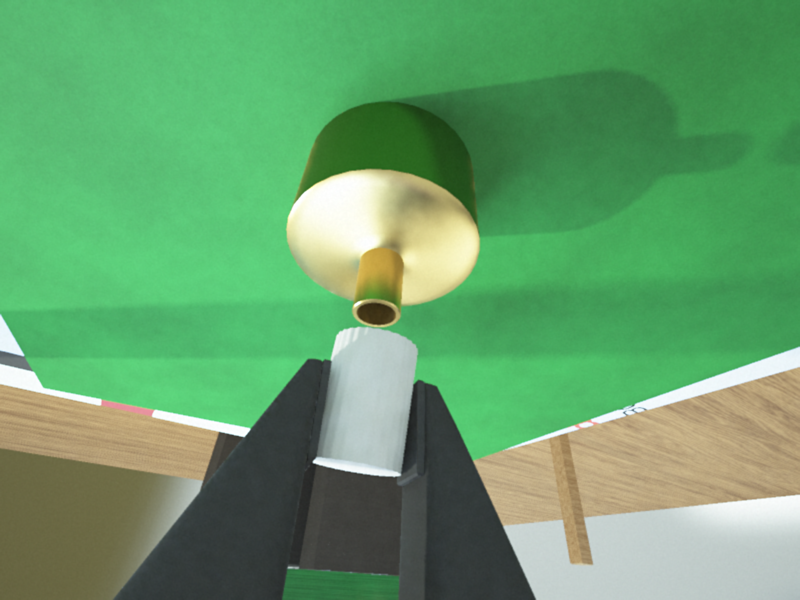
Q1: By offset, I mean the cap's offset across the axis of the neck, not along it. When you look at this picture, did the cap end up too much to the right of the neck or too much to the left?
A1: right
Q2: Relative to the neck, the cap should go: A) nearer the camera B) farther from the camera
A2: B
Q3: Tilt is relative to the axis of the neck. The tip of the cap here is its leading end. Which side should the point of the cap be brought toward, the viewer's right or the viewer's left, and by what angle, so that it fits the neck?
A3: The viewer's left, 5°
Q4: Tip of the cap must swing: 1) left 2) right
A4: 1
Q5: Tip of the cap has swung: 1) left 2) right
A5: 2
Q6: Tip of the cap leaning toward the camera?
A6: Yes
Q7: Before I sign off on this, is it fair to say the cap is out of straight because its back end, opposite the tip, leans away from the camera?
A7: Yes
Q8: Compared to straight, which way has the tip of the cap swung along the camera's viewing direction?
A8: Toward the camera
